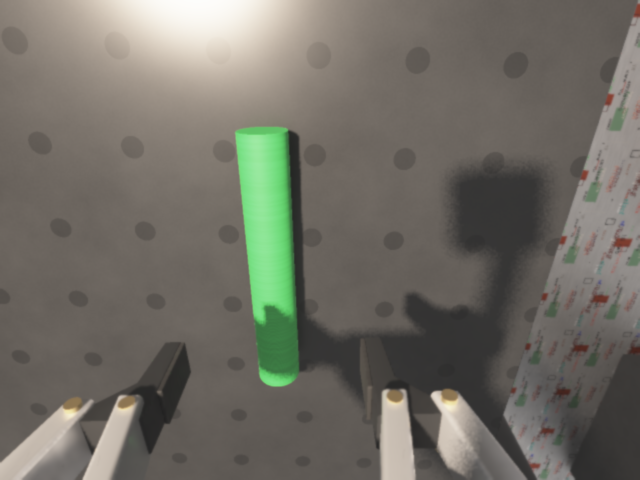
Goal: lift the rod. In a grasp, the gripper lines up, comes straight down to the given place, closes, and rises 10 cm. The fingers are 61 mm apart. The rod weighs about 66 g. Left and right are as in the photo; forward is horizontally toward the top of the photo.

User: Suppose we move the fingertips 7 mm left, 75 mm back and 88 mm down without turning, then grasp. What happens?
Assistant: It's held firmly, and lifts cleanly.

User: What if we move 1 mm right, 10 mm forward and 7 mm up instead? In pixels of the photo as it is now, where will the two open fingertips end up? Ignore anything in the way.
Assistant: (179, 347) and (365, 343)

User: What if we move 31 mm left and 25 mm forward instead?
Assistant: (82, 297) and (267, 293)

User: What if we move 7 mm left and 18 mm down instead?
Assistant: (183, 326) and (337, 323)
